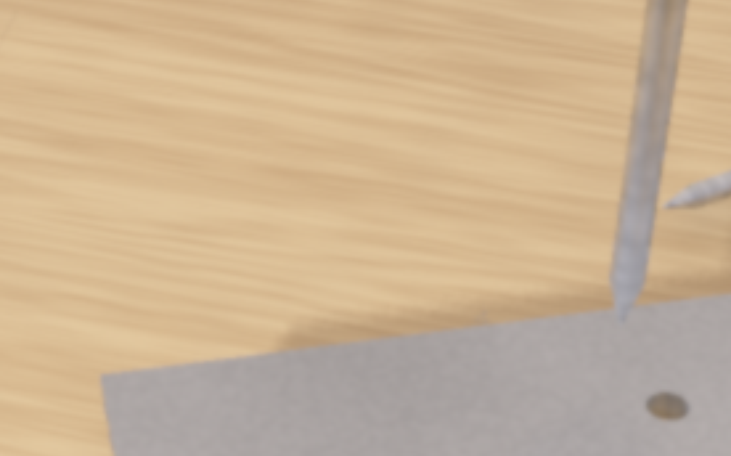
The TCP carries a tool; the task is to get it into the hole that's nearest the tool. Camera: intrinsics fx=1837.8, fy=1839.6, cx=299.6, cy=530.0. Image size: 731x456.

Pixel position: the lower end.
[621, 322]
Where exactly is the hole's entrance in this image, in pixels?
[667, 406]
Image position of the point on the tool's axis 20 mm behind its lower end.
[653, 94]
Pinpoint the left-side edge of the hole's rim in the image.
[645, 403]
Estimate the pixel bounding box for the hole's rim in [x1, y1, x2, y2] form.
[645, 392, 689, 420]
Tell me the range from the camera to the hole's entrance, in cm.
14.6 cm
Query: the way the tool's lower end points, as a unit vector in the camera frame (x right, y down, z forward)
[0.01, 0.72, 0.70]
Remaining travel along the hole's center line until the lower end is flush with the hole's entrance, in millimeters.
5.4 mm
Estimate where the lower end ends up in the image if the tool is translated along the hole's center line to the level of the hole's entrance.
[613, 376]
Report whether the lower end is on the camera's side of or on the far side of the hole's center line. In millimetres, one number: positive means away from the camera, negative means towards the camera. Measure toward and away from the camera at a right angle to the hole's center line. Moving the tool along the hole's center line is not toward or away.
2.7
